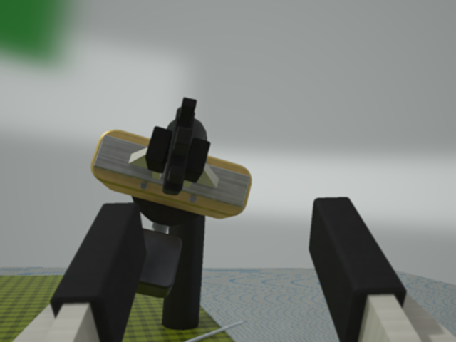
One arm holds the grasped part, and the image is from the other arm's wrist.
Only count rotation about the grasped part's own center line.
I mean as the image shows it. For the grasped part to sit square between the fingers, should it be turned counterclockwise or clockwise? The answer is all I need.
clockwise

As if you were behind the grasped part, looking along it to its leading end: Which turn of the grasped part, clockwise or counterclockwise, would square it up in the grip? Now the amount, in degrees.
counterclockwise, 6.2°
